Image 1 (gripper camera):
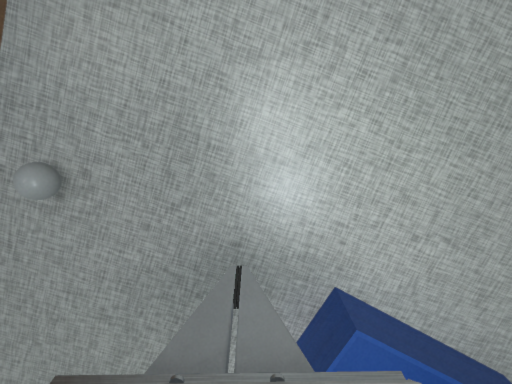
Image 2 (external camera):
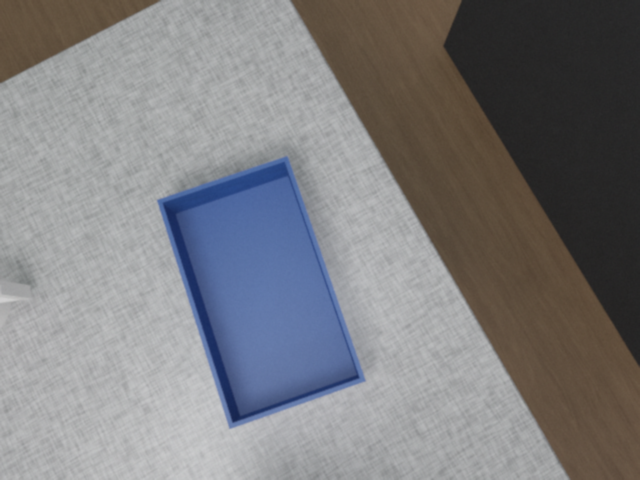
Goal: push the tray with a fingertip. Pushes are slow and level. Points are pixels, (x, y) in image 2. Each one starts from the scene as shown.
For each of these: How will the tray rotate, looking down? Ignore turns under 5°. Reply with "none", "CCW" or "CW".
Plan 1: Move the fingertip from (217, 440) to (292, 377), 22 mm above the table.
CCW
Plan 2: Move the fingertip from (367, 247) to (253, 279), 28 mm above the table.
CCW
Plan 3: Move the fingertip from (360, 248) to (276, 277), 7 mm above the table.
CCW
